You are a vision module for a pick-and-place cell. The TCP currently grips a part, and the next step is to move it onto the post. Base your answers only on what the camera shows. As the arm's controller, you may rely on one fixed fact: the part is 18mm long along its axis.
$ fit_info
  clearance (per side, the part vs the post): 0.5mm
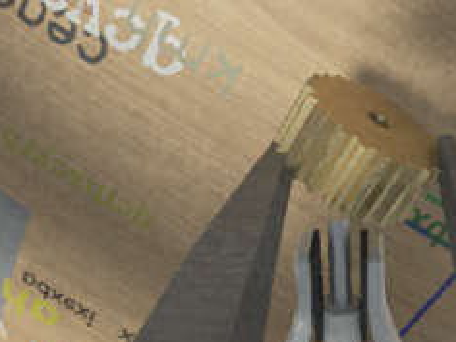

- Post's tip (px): (338, 214)
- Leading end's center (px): (344, 172)
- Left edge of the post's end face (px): (327, 215)
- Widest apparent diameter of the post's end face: 23 px
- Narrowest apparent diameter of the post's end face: 12 px
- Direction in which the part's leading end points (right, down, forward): [-0.50, 0.78, 0.38]
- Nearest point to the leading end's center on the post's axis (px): (337, 171)
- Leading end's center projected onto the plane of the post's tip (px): (345, 215)
